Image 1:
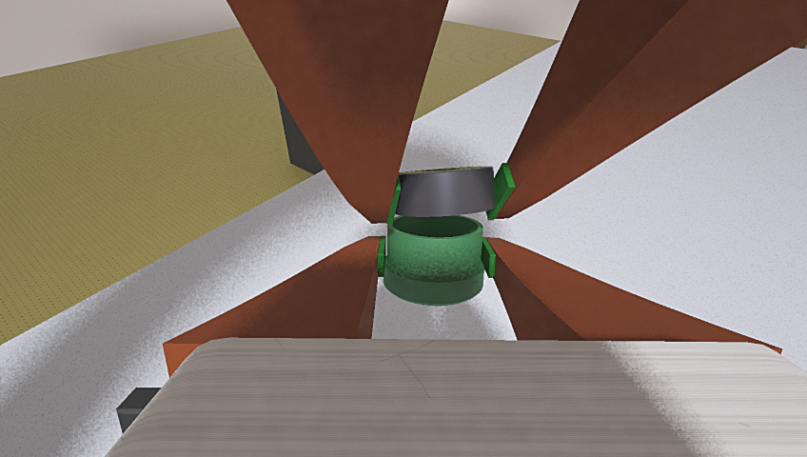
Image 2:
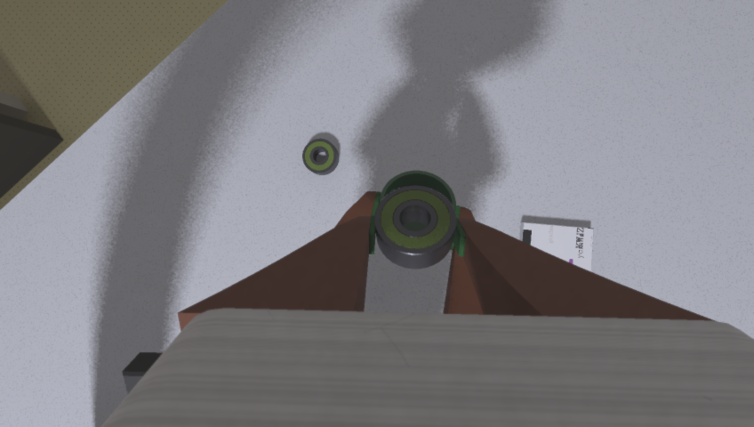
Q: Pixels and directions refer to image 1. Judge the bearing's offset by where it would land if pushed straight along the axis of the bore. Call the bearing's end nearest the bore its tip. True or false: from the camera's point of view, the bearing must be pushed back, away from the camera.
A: True

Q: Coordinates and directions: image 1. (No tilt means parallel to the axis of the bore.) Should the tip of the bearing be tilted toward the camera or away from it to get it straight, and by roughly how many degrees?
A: Away from the camera, 6°

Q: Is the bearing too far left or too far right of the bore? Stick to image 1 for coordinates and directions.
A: right

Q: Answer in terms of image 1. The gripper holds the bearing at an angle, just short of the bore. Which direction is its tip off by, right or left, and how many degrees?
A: Right, 6 degrees

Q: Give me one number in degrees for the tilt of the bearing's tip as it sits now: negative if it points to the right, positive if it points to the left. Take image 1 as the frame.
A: -6°
